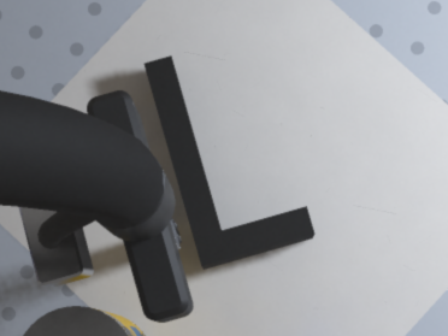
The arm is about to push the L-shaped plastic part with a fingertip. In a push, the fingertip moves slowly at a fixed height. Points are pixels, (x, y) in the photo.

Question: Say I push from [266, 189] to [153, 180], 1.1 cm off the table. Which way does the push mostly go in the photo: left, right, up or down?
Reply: left

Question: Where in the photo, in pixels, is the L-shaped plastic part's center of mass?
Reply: [211, 184]

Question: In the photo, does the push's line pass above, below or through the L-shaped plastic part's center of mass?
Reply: Through it

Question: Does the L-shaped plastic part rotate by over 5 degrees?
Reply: No
